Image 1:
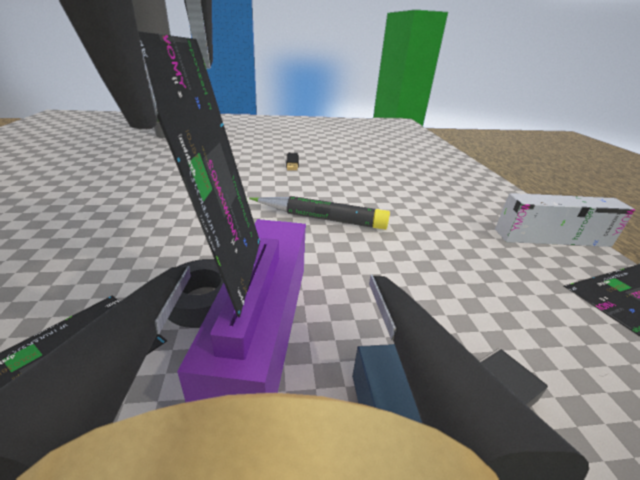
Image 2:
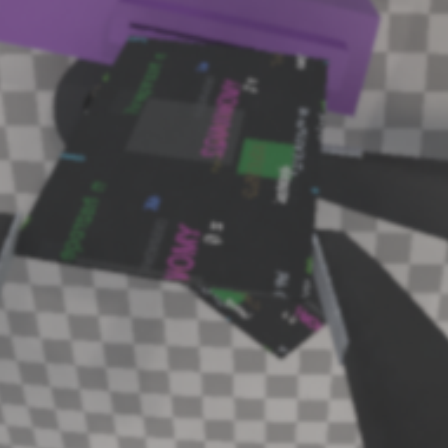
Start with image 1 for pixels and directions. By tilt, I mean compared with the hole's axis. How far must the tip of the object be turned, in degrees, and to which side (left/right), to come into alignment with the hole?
13 degrees, left

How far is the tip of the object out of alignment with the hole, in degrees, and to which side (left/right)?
13 degrees, right

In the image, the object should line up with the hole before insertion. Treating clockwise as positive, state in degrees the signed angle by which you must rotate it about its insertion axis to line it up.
+7°

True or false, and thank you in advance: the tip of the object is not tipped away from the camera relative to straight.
True

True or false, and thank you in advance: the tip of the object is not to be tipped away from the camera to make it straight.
False

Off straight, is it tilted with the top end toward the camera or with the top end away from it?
Top away
